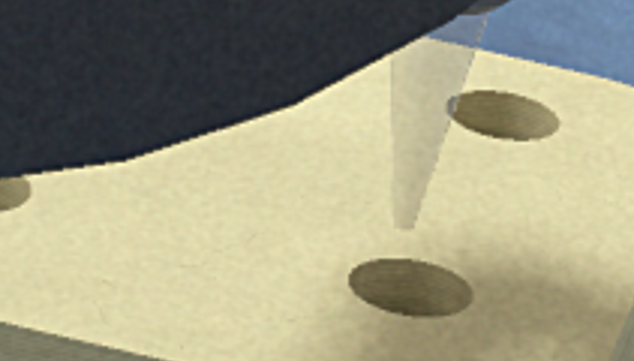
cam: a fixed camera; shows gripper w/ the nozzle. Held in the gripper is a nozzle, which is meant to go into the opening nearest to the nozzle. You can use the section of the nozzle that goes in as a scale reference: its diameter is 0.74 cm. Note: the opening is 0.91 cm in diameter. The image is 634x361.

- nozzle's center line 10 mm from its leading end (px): [423, 99]
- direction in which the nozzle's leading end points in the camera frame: [-0.18, 0.88, 0.44]
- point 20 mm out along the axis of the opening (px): [451, 34]
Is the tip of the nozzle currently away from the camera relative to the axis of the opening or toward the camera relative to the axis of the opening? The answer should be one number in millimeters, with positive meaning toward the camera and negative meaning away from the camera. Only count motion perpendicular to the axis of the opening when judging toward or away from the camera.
-0.3
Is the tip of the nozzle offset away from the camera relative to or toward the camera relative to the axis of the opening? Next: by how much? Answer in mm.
away, 0.3 mm
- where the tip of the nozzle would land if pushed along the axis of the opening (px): [394, 283]
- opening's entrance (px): [410, 287]
